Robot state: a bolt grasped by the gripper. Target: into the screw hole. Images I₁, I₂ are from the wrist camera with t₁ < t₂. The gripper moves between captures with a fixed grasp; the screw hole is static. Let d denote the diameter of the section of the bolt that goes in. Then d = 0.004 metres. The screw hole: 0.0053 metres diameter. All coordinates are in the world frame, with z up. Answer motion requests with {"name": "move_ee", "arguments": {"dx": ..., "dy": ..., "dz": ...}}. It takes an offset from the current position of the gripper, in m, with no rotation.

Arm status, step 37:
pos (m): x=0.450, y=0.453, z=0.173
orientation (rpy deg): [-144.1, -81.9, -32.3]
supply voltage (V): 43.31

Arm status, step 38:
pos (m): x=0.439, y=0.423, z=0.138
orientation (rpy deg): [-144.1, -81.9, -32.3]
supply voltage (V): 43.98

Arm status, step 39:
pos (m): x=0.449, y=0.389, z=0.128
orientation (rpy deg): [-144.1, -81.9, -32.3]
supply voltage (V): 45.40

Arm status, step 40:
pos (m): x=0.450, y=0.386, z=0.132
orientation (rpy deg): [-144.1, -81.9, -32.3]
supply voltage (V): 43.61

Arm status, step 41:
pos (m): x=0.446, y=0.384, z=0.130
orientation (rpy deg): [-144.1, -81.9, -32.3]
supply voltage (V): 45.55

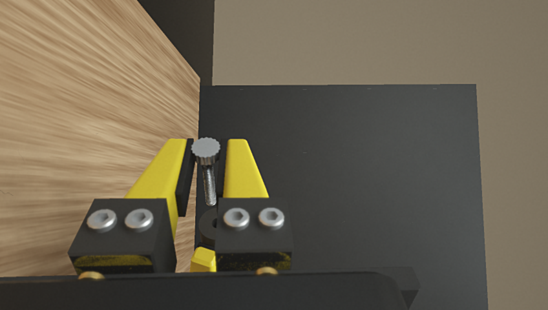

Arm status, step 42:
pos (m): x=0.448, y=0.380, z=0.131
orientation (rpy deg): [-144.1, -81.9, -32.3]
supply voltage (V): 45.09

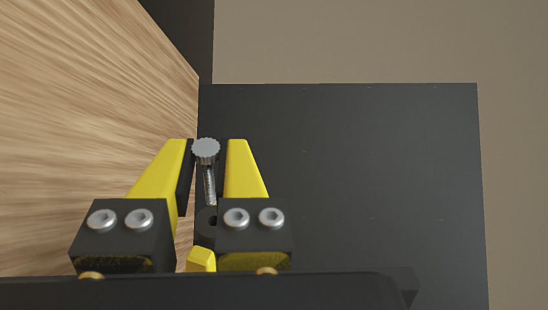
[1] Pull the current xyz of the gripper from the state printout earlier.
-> x=0.448, y=0.380, z=0.131
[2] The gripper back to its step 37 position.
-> {"name": "move_ee", "arguments": {"dx": 0.002, "dy": 0.073, "dz": 0.042}}
